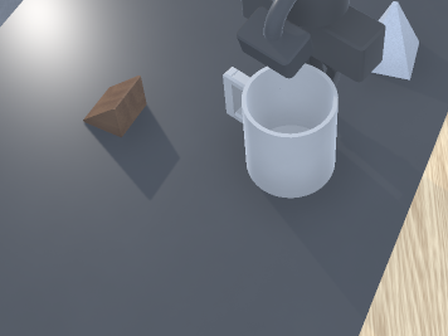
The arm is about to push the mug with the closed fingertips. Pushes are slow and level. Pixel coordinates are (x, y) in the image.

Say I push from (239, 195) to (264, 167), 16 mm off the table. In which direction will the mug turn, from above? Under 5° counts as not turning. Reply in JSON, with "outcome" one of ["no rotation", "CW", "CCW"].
{"outcome": "no rotation"}
